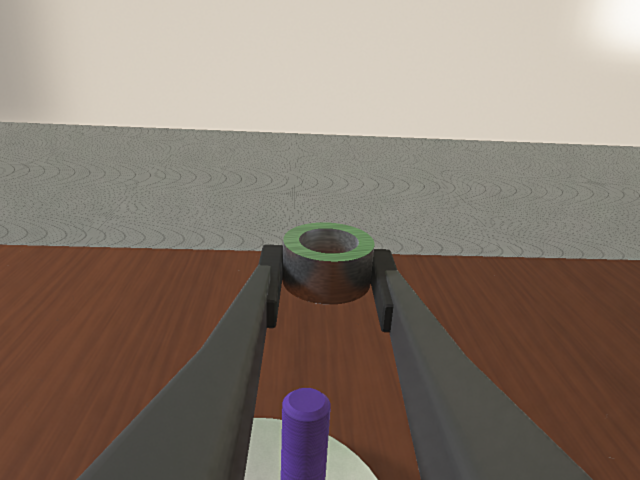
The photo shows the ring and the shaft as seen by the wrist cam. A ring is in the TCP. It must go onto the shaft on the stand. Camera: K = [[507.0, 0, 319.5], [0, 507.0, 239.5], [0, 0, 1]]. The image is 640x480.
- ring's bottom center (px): (326, 281)
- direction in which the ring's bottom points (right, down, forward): [-0.05, 0.91, 0.42]
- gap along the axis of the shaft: 44.1 mm

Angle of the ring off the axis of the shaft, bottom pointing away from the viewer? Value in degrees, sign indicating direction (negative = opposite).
3

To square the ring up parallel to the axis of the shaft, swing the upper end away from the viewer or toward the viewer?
away
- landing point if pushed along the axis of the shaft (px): (319, 399)
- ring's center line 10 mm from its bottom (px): (328, 251)
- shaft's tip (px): (306, 399)

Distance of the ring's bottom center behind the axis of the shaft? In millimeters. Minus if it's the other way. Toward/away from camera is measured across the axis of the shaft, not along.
0.3
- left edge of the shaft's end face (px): (288, 398)
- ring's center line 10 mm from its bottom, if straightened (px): (328, 251)
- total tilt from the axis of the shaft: 3°
